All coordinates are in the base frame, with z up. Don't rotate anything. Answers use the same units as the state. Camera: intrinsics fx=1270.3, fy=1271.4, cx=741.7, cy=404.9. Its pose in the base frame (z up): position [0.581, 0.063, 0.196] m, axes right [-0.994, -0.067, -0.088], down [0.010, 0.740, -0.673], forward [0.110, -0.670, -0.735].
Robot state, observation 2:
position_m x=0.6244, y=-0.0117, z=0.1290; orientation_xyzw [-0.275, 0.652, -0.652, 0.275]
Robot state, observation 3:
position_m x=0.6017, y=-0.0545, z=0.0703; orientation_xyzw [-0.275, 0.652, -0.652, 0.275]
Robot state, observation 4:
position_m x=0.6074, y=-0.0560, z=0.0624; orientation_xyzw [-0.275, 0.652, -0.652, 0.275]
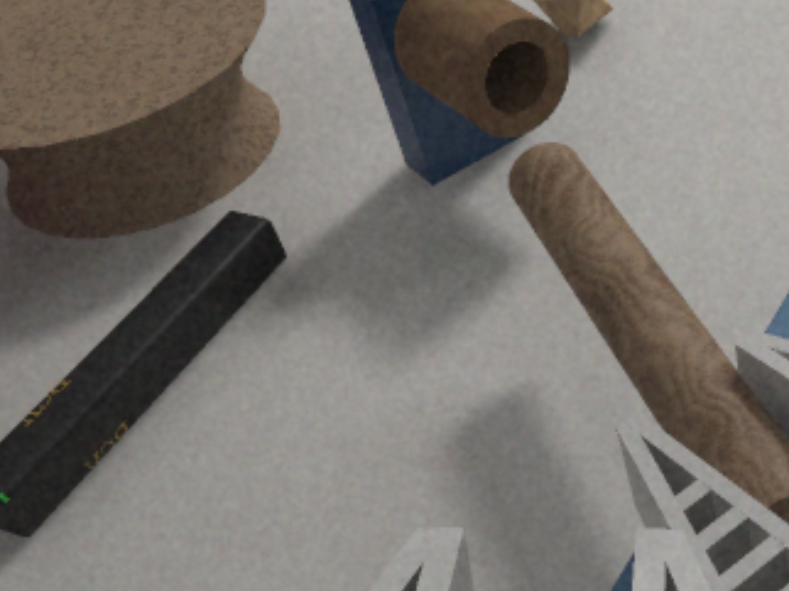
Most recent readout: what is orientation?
[-0.275, 0.652, -0.652, 0.275]
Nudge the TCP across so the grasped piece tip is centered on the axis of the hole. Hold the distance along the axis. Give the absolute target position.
x=0.5975, y=-0.0661, z=0.0636
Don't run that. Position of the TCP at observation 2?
x=0.6244, y=-0.0117, z=0.1290
